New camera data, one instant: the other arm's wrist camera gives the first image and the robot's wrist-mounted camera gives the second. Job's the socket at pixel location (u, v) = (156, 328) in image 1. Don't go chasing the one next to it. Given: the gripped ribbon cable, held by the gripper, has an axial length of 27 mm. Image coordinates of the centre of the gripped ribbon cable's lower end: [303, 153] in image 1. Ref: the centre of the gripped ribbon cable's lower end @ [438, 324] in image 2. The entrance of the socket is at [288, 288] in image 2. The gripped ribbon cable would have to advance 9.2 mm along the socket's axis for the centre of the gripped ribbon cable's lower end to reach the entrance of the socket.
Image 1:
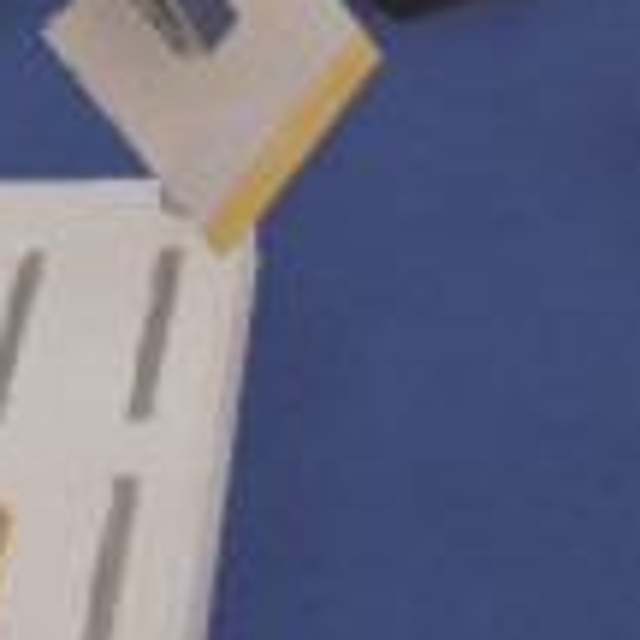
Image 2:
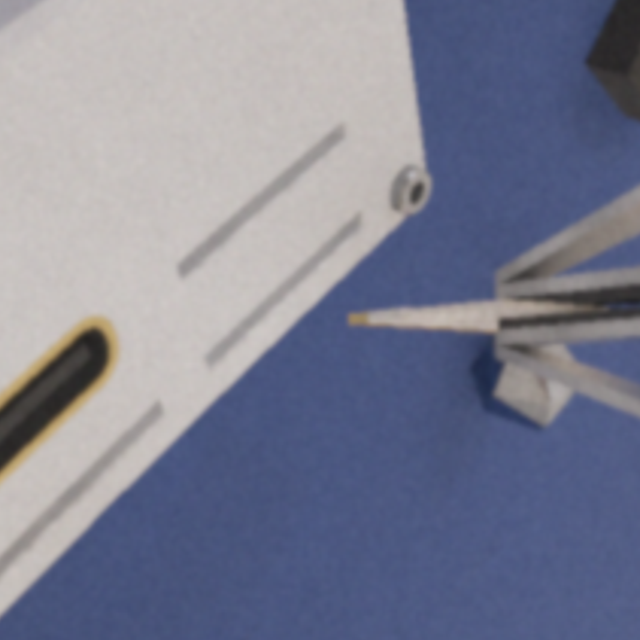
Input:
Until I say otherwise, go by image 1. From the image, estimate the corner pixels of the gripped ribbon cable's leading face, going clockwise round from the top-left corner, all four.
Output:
[374, 56], [381, 55], [226, 257], [219, 257]
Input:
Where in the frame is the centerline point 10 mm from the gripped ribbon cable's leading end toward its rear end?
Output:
[242, 73]
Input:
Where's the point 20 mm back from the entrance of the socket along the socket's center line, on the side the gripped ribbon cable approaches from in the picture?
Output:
[143, 125]
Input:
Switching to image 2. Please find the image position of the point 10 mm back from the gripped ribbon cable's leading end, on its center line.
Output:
[491, 319]
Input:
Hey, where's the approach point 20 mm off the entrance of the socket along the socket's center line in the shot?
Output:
[432, 353]
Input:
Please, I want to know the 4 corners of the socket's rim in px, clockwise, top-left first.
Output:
[206, 356], [361, 211], [364, 226], [211, 370]
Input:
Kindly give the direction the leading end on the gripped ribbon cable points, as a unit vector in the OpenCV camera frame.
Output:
[-0.66, 0.00, 0.75]
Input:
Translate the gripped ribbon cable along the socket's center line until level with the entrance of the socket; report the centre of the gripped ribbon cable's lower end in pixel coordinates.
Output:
[378, 297]
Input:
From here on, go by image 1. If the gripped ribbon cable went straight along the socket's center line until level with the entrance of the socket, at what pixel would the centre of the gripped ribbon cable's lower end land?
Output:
[307, 240]
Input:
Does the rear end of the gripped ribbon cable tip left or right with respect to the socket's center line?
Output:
left
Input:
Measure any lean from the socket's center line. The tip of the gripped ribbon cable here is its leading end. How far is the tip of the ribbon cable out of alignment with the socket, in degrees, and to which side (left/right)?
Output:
32 degrees, right
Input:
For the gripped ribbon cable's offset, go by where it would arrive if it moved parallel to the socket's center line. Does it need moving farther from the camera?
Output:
No.
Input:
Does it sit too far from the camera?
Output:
Yes.
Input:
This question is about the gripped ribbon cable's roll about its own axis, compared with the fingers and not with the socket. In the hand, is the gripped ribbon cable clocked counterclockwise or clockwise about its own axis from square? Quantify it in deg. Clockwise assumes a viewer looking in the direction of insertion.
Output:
0°
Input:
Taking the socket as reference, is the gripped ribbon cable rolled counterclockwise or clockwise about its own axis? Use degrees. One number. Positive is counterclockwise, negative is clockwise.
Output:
-40
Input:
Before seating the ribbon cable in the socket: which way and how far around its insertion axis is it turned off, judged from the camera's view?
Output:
clockwise 40°
